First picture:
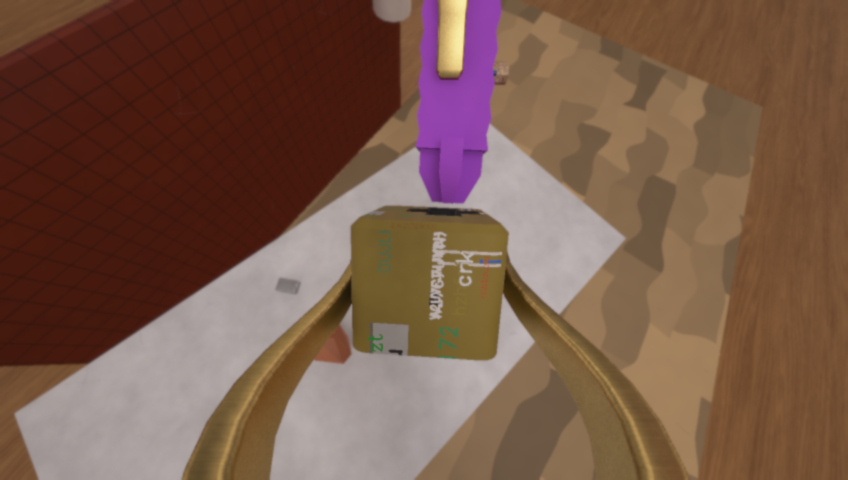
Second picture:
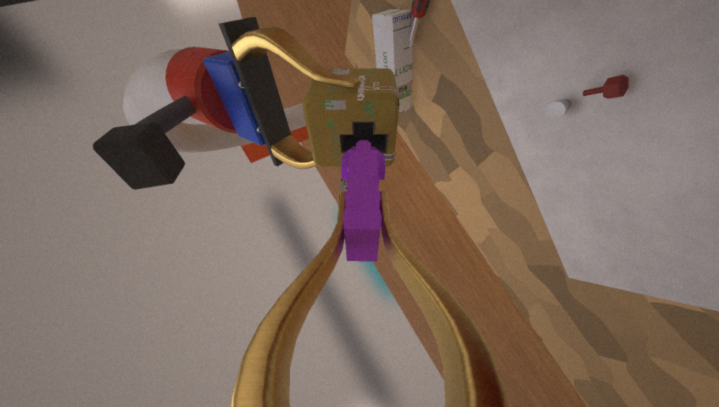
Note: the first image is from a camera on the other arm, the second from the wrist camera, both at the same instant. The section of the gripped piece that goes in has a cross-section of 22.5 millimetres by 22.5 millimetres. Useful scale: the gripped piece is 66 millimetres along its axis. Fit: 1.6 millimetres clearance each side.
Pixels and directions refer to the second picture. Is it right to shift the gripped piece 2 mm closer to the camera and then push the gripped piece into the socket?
Yes. It's already straight, so go ahead.
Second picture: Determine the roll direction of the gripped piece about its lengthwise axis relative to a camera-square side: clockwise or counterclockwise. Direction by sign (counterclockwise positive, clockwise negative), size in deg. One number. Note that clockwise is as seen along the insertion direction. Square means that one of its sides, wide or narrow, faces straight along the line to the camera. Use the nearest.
0
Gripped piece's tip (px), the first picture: [447, 202]
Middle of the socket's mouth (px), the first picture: [443, 211]
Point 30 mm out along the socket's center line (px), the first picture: [447, 129]
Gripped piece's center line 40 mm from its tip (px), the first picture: [455, 89]
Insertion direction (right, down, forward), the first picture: [-0.04, 0.98, 0.21]
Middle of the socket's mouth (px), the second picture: [363, 143]
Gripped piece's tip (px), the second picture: [363, 149]
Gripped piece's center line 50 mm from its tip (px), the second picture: [362, 215]
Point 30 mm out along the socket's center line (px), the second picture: [362, 176]
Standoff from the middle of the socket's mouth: 3 mm
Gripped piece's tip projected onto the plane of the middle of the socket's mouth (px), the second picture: [363, 146]
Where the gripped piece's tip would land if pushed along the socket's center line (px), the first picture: [447, 211]
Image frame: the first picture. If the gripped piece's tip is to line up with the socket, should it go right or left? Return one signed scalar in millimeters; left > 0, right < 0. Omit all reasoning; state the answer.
2
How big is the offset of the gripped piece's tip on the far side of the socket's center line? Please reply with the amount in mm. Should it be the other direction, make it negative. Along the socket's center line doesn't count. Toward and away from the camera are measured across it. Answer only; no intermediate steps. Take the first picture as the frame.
0
